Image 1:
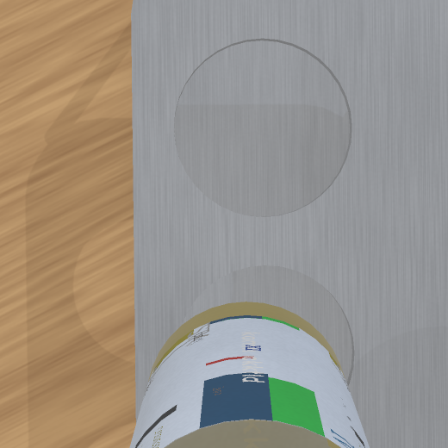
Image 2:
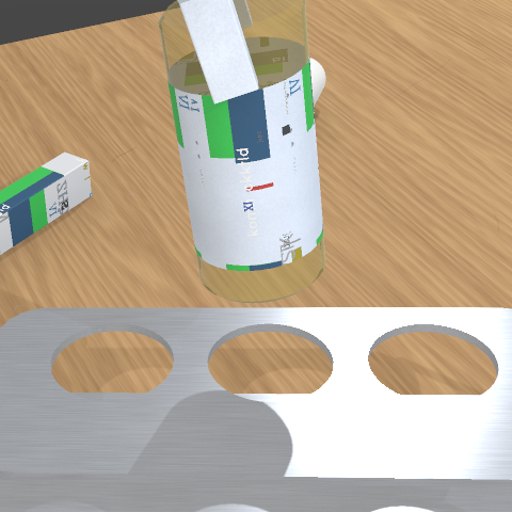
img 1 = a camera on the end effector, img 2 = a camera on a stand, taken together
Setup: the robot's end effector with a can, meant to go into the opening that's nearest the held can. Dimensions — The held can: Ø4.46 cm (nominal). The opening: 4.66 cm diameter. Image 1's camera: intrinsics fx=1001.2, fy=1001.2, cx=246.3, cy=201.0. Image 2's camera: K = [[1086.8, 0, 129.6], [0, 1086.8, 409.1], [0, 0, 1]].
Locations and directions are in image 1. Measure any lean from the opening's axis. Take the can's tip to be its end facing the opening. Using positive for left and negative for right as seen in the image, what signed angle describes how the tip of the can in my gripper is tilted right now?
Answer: -2°
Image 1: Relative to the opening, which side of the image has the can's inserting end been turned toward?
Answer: Right
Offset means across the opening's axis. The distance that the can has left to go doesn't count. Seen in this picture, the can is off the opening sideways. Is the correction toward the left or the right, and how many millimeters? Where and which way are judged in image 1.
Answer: Toward the right, 6.8 mm
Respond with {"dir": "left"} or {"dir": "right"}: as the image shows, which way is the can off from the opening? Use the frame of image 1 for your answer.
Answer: {"dir": "left"}
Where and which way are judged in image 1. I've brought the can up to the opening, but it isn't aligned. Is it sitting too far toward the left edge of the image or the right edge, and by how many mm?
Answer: The left edge, 6.8 mm
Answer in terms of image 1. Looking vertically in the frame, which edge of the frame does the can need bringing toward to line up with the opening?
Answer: The top edge
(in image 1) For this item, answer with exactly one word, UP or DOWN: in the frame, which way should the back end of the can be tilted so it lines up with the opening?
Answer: UP
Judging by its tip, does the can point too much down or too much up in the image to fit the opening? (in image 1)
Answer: up
